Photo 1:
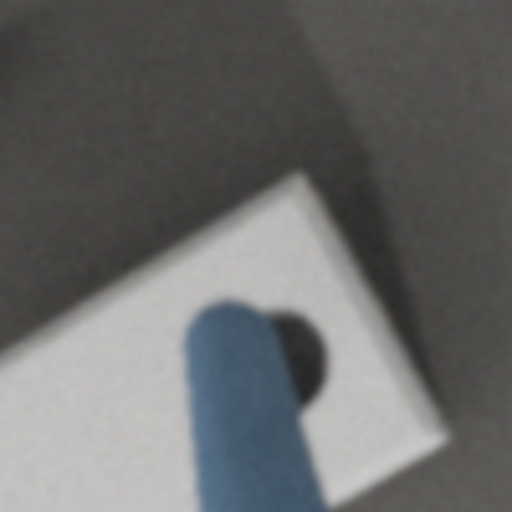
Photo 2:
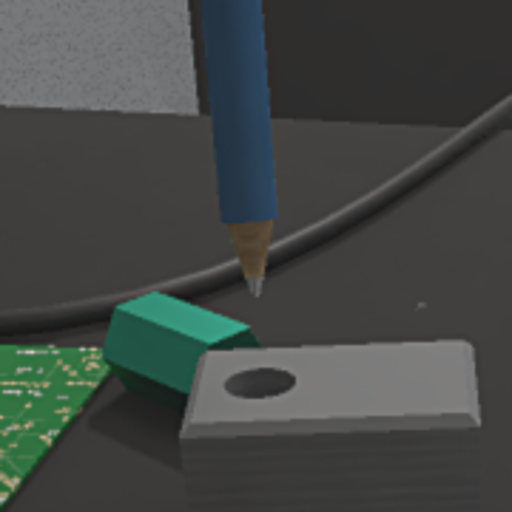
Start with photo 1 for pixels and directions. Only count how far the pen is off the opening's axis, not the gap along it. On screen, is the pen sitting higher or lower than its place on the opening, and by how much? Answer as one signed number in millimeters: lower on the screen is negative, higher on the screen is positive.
+3.8 mm
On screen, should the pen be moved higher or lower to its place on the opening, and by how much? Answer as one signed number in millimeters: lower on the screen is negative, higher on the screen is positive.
-3.8 mm
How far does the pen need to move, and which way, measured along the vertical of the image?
3.8 mm toward the bottom
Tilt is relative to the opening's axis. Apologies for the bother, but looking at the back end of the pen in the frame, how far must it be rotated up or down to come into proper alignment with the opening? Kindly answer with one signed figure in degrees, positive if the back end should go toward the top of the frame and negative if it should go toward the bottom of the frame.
+11°
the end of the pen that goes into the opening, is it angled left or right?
left
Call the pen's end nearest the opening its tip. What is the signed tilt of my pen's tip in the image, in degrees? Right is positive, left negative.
-8°
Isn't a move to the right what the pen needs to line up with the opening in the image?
Yes
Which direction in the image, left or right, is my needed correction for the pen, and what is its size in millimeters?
Right, 3.5 mm
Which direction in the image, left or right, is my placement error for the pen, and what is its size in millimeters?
Left, 3.5 mm
